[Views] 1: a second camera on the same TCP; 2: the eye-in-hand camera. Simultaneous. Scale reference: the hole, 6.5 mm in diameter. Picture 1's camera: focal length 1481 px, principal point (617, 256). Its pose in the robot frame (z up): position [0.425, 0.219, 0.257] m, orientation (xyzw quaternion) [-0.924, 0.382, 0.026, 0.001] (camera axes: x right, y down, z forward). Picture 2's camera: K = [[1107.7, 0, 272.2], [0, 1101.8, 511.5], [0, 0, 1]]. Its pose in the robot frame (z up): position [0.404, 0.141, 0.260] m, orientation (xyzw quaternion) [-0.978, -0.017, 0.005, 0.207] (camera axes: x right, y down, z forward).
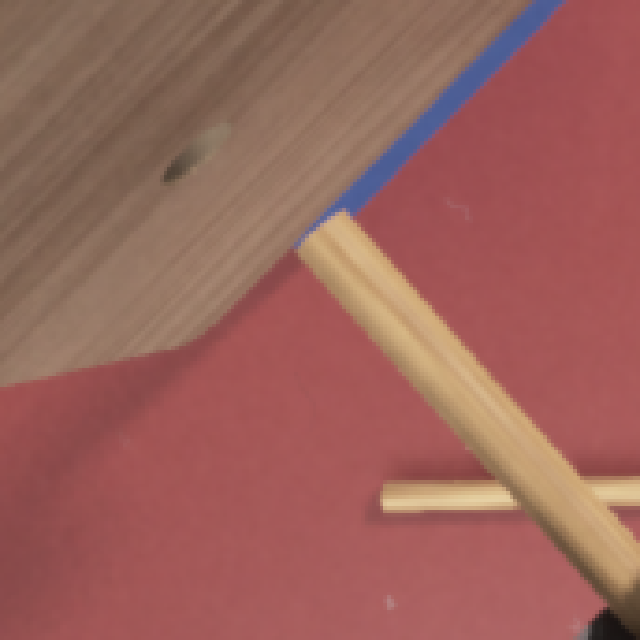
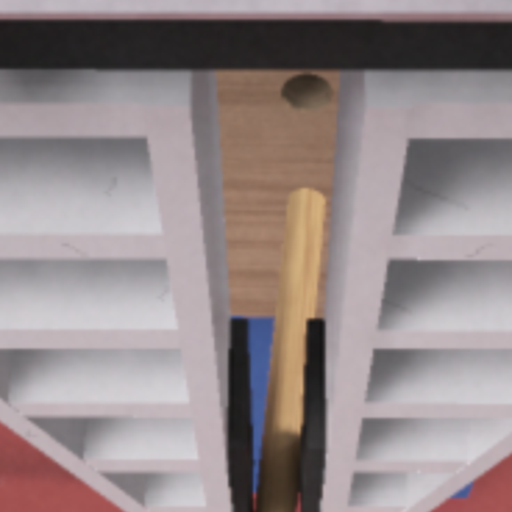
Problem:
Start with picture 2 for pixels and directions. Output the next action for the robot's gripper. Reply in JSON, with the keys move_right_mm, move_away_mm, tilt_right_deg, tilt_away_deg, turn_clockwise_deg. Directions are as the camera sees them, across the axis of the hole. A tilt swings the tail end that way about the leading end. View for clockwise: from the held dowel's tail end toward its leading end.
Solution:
{"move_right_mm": -0.3, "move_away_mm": -10.9, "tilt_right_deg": 3, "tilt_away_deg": 0, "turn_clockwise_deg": 0}
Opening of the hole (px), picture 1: (197, 154)
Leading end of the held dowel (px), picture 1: (320, 232)
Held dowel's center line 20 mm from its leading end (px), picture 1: (491, 424)
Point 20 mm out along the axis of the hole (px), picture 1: (396, 355)
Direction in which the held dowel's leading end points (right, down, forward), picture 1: [-0.66, -0.75, 0.02]
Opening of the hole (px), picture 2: (306, 93)
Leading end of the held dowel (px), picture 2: (306, 201)
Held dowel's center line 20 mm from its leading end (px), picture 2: (293, 326)
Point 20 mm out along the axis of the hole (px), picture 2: (303, 219)
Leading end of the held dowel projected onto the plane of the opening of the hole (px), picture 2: (307, 153)
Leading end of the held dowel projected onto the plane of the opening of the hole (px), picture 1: (247, 157)
